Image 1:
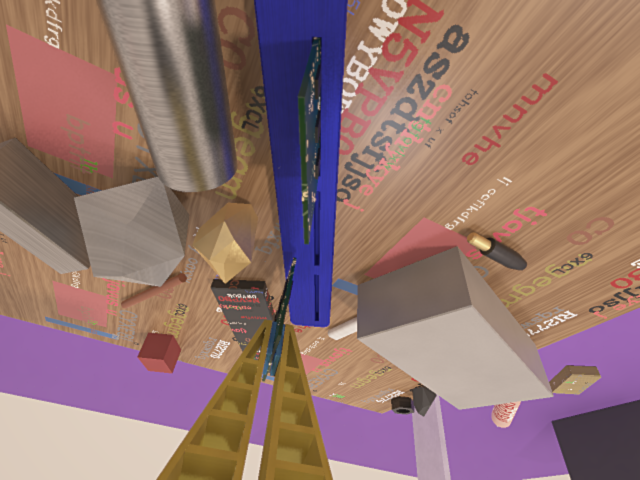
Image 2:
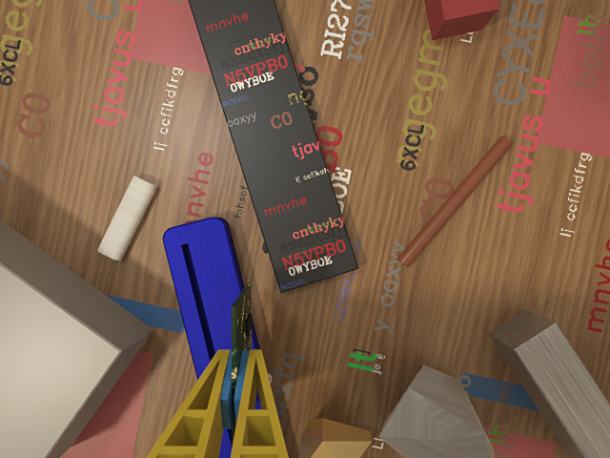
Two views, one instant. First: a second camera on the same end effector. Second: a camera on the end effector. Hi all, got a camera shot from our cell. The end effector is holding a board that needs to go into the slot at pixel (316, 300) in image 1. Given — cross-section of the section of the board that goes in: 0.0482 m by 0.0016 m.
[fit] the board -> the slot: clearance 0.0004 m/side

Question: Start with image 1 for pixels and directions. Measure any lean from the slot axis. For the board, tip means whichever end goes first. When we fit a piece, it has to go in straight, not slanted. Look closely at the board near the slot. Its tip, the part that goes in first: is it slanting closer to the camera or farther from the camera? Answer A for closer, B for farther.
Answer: B

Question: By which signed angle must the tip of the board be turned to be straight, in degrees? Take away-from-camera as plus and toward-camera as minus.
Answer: -2°

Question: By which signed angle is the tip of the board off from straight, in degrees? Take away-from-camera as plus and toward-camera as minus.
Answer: +2°

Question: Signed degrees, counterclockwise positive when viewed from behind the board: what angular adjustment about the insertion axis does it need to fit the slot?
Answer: +14

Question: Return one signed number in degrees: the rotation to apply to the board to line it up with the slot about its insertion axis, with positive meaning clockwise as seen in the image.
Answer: -14

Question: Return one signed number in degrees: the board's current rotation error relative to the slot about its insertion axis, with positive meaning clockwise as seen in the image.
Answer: 14

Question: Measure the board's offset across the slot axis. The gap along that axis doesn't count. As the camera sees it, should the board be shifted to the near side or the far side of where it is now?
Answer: the far side

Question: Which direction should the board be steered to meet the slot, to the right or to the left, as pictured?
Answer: It should be steered to the right.
